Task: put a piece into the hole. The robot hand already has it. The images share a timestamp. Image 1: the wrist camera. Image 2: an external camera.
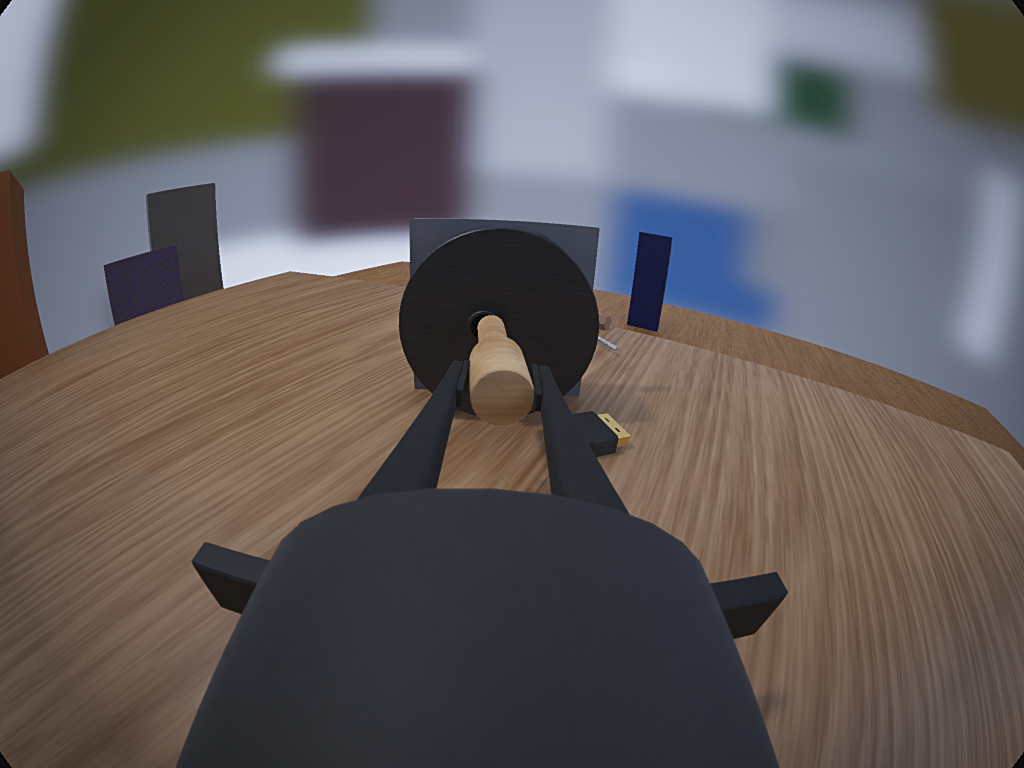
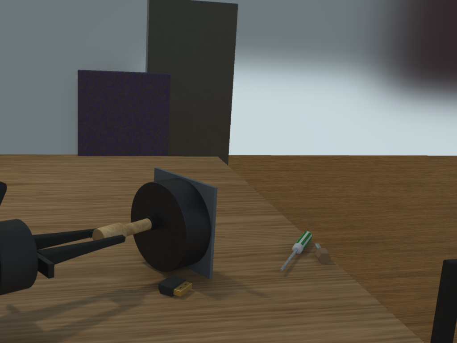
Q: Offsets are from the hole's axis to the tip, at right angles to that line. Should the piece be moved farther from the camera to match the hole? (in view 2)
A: Yes
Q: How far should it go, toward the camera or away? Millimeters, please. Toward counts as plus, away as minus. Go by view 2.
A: -3.7 mm
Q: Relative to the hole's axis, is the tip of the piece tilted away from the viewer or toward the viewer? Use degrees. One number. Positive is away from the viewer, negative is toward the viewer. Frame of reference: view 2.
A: 5
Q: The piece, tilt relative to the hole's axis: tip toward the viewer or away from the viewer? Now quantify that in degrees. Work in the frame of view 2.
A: away, 5°
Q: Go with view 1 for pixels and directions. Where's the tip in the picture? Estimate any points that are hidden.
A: [490, 327]
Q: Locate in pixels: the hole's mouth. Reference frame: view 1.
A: [483, 327]
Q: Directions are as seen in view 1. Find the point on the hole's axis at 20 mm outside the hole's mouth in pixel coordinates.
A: [480, 341]
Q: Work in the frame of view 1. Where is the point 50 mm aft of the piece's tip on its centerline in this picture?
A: [498, 370]
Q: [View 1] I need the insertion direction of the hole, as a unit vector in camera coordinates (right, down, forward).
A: [0.00, -0.44, 0.90]
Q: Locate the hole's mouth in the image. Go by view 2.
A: [148, 223]
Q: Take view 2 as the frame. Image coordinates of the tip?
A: [148, 223]
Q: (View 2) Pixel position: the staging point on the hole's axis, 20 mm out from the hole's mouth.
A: [134, 226]
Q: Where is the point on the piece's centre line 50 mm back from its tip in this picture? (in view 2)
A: [114, 233]
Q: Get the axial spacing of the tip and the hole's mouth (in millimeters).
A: 2.5 mm
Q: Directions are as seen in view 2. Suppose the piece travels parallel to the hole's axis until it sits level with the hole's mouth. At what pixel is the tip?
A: [150, 223]
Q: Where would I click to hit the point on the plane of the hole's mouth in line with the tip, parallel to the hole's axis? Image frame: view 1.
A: [491, 325]
